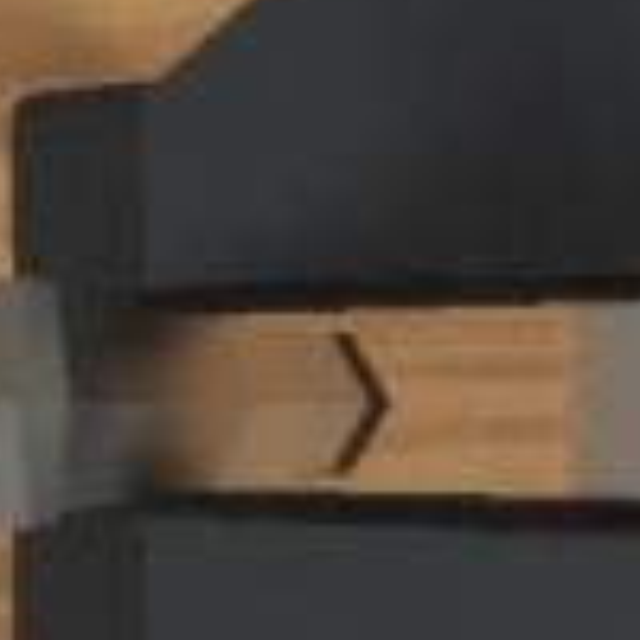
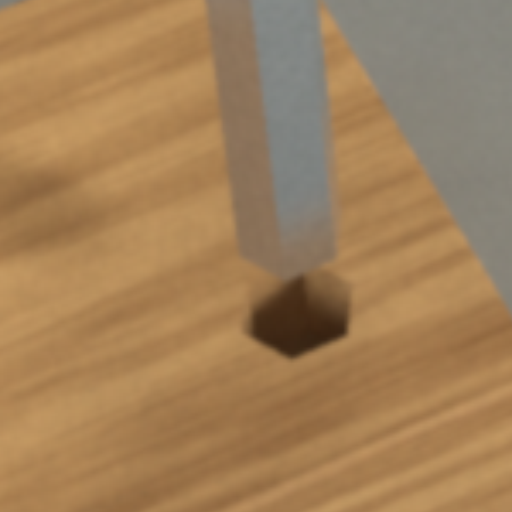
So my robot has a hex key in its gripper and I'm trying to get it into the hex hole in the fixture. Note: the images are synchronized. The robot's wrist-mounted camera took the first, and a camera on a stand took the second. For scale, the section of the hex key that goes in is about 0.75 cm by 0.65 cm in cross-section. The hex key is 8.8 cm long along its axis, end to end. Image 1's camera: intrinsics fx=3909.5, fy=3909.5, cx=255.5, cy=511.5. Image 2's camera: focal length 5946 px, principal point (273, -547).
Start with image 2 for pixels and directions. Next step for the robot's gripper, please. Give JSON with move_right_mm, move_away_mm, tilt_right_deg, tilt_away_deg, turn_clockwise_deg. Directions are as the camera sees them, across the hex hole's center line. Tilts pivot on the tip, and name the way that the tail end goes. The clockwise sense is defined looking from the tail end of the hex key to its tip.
{"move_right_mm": -0.1, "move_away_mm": -0.1, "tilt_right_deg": 0, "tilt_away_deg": 0, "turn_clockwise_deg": 0}

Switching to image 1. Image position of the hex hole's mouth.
(308, 403)

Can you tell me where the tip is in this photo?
(292, 401)

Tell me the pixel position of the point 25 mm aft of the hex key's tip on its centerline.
(219, 402)

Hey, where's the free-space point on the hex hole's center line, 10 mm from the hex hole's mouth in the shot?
(283, 403)

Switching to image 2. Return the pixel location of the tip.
(290, 238)

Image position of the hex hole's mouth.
(296, 308)

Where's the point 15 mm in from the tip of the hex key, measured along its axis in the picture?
(274, 103)

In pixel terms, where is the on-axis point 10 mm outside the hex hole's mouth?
(286, 221)

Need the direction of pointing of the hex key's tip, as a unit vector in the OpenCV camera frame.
[0.07, 0.68, 0.73]

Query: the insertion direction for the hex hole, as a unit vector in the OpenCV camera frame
[0.07, 0.68, 0.73]

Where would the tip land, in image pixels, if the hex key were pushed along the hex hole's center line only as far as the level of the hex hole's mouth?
(298, 306)

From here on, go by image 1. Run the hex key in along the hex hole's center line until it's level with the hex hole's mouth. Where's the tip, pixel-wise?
(312, 402)

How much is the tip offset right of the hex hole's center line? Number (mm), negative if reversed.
0
